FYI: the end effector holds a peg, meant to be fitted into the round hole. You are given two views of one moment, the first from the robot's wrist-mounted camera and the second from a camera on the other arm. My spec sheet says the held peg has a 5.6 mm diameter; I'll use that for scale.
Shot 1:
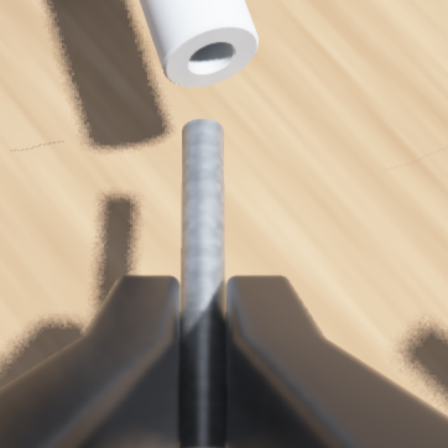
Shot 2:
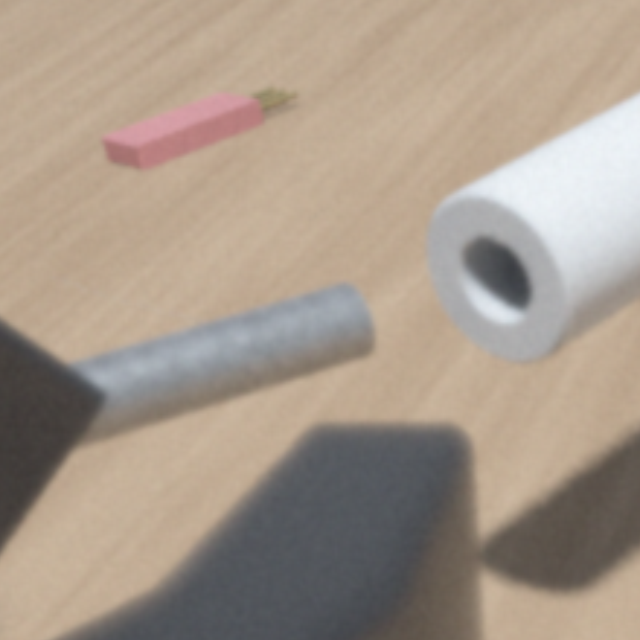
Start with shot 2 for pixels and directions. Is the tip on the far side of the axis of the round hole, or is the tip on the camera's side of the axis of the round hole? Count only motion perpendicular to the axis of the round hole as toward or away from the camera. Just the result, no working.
Far side
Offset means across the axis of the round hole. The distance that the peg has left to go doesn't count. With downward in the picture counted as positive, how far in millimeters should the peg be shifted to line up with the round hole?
+3 mm
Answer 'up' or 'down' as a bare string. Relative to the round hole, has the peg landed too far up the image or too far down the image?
up
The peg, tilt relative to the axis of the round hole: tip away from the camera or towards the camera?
Towards
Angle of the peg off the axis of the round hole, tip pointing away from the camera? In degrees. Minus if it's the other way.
-13
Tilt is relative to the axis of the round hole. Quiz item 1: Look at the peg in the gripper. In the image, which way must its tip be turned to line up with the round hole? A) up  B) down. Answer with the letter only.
A
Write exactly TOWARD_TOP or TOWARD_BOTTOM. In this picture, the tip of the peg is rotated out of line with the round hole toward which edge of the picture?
TOWARD_BOTTOM
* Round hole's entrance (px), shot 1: (211, 58)
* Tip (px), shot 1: (202, 130)
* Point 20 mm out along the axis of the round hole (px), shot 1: (256, 185)
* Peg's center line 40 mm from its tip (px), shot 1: (202, 424)
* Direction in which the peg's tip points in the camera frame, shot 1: [0.00, -0.94, 0.33]
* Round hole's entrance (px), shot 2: (495, 279)
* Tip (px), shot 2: (354, 320)
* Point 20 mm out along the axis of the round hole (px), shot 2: (311, 388)
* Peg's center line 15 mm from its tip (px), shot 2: (163, 378)
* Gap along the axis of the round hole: 10 mm
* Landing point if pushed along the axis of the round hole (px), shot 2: (448, 266)
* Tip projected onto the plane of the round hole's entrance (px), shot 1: (180, 64)
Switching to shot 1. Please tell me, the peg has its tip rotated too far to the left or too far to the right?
Too far to the right.
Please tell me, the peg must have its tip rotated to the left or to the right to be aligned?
To the left.
